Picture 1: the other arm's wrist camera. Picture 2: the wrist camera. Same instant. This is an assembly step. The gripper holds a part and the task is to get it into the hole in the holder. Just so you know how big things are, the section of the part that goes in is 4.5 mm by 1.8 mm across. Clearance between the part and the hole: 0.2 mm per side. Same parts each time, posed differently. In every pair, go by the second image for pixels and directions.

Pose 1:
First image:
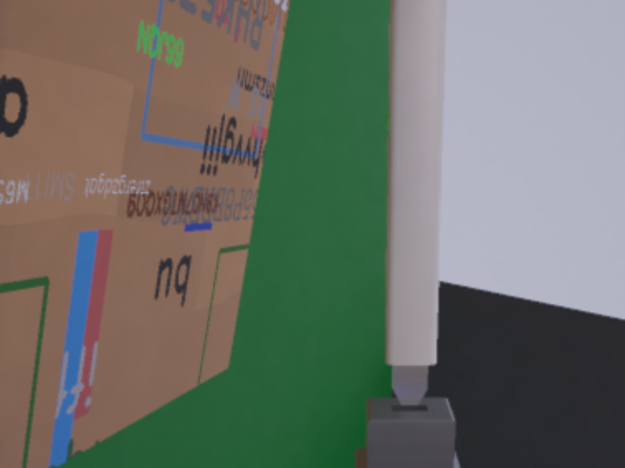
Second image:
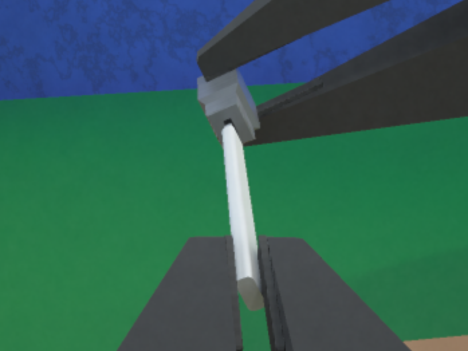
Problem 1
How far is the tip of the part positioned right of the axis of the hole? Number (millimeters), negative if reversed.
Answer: 0.0

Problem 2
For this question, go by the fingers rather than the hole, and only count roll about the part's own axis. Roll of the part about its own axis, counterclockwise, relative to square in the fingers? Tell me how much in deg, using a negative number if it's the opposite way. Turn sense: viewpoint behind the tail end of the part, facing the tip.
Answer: 26

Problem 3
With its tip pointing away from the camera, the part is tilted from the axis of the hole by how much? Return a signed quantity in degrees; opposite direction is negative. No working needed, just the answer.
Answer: 0

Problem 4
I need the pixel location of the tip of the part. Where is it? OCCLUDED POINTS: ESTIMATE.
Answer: (230, 128)

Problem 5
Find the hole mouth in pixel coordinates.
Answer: (230, 127)

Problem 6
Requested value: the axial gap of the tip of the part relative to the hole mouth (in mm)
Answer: 0.5

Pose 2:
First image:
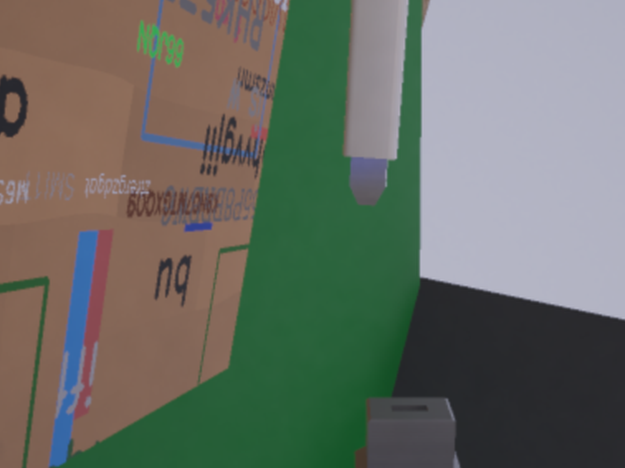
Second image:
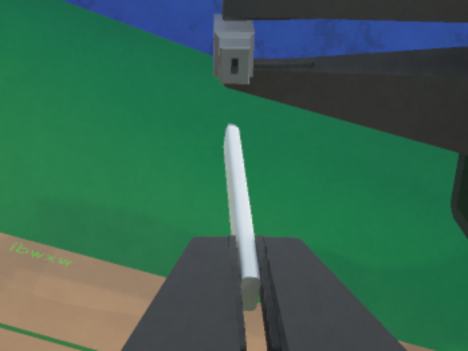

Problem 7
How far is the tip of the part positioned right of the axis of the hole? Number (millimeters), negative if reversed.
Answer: -2.4

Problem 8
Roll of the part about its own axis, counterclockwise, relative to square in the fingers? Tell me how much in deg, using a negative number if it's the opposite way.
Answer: -6

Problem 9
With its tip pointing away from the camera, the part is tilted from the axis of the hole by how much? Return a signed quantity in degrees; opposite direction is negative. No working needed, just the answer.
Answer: 3

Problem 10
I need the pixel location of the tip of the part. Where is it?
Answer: (230, 128)

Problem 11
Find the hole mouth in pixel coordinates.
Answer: (234, 66)

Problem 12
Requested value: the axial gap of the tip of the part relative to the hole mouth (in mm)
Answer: 27.2

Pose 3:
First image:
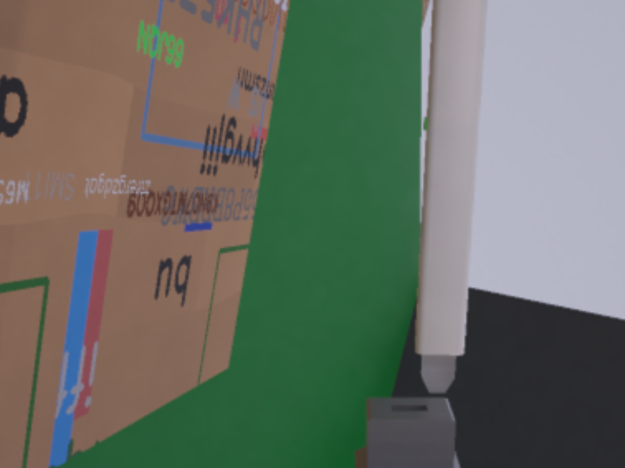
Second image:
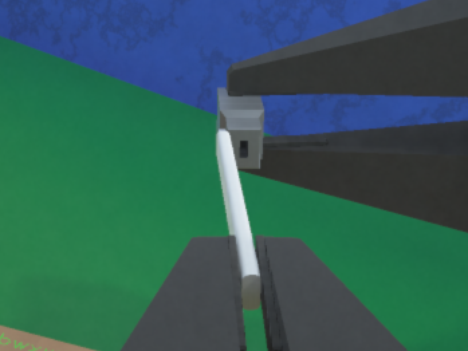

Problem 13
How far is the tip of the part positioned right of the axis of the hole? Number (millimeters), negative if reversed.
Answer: -5.2

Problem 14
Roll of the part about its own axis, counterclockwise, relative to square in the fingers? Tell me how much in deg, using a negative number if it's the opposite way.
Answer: 0

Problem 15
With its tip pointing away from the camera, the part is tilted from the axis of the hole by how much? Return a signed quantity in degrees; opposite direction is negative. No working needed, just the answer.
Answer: 1

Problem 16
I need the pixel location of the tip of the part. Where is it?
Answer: (221, 134)

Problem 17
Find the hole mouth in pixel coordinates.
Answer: (243, 149)

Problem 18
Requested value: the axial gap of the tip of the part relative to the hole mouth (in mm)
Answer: 0.2

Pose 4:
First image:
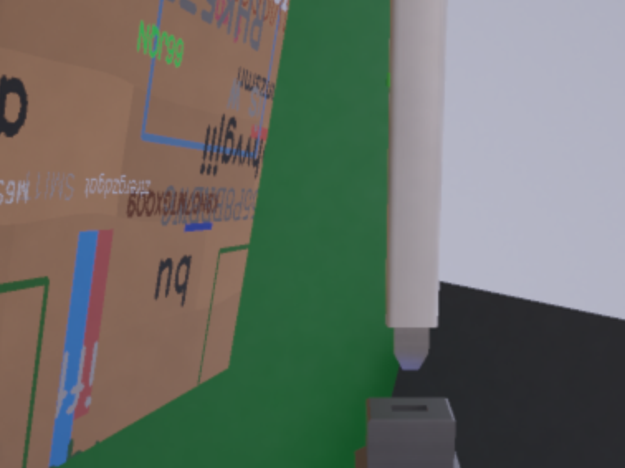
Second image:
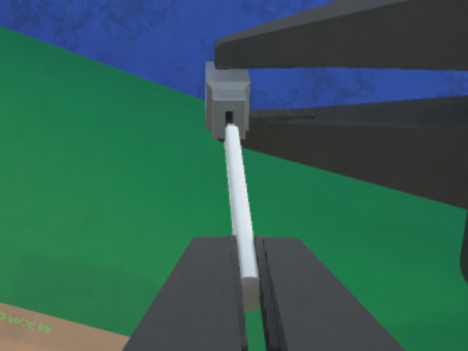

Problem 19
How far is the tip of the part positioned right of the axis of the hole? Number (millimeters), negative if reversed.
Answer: 0.0

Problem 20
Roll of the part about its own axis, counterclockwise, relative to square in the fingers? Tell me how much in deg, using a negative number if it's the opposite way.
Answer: 0

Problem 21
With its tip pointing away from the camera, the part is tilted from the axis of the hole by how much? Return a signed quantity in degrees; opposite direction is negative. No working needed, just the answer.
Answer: 0

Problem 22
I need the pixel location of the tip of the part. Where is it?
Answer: (230, 128)

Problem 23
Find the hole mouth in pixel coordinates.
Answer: (229, 119)

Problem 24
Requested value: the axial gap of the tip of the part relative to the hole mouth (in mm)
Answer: 5.6
